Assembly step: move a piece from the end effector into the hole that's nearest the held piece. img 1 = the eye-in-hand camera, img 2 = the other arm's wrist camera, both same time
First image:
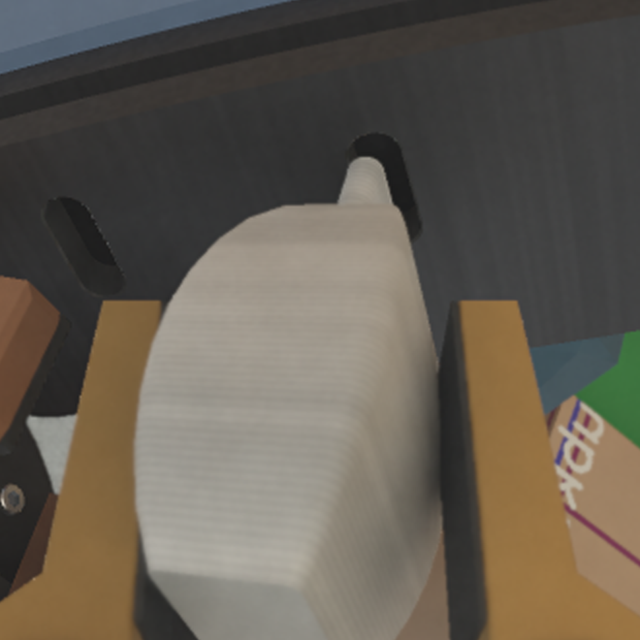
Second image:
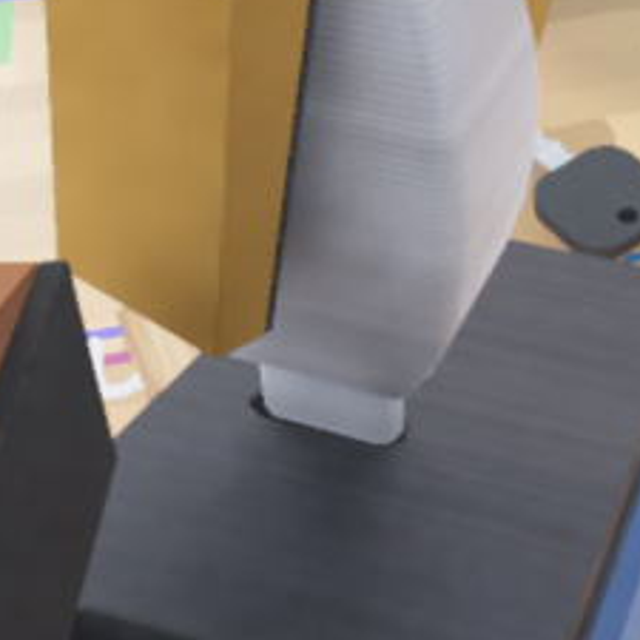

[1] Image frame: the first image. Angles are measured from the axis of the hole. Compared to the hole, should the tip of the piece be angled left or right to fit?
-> Left.

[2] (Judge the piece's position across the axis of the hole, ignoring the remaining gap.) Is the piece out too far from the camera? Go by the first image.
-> Yes

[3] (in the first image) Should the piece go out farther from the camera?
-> No

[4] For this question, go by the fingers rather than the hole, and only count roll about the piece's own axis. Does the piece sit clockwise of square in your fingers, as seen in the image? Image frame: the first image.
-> No

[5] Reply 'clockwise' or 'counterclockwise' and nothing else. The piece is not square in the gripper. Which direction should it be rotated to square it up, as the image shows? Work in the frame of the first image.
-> clockwise

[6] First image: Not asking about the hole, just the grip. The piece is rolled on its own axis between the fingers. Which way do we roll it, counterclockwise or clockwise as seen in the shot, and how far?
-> Clockwise, 14.2°

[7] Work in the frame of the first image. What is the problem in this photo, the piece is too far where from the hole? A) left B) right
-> A

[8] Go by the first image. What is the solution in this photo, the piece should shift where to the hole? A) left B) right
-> B

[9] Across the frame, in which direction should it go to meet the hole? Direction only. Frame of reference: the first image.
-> right

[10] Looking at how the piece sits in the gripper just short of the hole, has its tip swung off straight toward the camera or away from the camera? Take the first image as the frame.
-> Its tip has swung 2.6° toward the camera.
